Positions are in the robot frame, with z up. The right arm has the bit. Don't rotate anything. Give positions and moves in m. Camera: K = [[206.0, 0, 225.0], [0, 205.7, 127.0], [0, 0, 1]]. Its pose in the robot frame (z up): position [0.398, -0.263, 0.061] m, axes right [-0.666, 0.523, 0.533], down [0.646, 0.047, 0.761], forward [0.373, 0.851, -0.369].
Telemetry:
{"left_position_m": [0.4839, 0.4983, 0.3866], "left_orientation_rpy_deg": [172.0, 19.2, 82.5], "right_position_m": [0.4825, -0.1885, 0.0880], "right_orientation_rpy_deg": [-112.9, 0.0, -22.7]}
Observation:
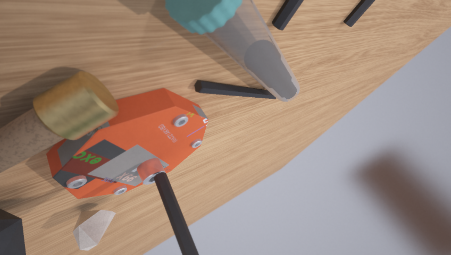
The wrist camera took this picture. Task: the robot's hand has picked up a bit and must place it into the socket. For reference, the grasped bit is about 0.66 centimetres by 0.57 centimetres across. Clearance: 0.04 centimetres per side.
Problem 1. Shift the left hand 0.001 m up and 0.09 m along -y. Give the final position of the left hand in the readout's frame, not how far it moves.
[0.4839, 0.4083, 0.3876]
